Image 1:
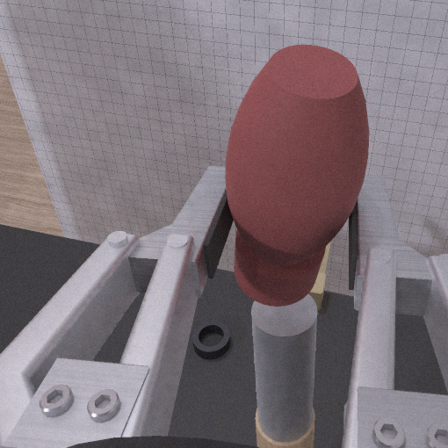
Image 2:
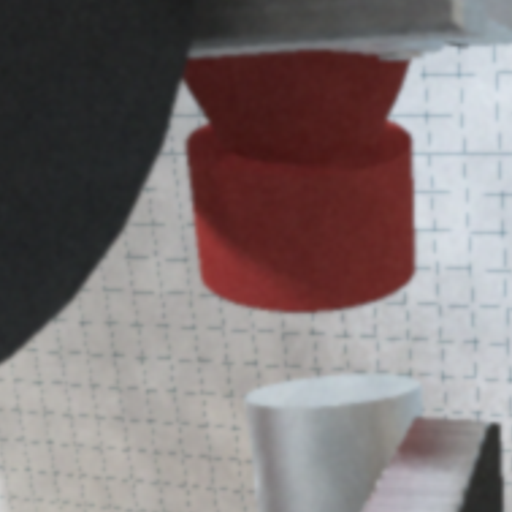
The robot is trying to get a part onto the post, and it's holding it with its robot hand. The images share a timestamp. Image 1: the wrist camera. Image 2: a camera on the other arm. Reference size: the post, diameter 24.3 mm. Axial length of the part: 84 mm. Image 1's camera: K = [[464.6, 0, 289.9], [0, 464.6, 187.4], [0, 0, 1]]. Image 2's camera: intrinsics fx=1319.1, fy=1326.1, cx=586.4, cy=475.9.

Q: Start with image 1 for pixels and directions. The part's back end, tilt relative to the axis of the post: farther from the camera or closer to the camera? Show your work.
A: If it were straight, the part would be seen about 47° from end-on
It's seen about 31° from end-on
Its back end leans 47 - 31 = 16° closer to the camera, so its leading end points farther from the camera
Answer: closer
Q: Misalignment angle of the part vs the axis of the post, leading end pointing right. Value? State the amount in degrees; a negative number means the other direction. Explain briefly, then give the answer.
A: Leading end at (275, 268)
50 mm back along its center line: (293, 174)
If it were straight, that would be at (273, 143)
The difference has a component of 19.6 px right
At about 3.48 px/mm, that's 19.6 / 3.48 = 5.6 mm
Its back end leans asin(5.6 / 50) = 6° that way, so its leading end points left
Answer: -6
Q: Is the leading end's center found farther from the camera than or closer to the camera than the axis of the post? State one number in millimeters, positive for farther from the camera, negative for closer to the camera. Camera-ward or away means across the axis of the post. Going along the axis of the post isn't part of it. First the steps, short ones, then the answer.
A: Image 1: leading end at (275, 268), post at (284, 309)
Image 2: leading end at (309, 269), post at (333, 389)
Let g be the gap along the axis, d the offset away from image 1's camera, and s the offset to the right in image 1
s ≈ -2.9 mm
In image 1 it looks 14.3 mm out along the axis: 0.68 g + 0.74 d + 0.01 s = 14.3
In image 2 it looks 16.9 mm out along the axis: 0.99 g + 0.16 d - 0.05 s = 16.9
Solving: g = 16.2 mm, d = 4.5 mm
Answer: 4.5
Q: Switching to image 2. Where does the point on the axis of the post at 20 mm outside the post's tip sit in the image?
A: (318, 244)
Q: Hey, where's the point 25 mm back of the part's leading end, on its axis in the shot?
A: (297, 90)
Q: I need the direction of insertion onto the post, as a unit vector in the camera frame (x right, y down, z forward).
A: [0.05, 0.97, 0.25]
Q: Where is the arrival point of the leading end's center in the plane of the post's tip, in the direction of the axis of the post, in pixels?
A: (321, 384)
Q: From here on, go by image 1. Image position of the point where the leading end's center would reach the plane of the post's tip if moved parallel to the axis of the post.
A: (276, 300)
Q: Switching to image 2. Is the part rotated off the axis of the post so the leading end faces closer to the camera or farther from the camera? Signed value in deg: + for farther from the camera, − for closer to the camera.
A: 18
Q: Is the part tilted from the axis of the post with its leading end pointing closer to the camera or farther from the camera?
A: farther
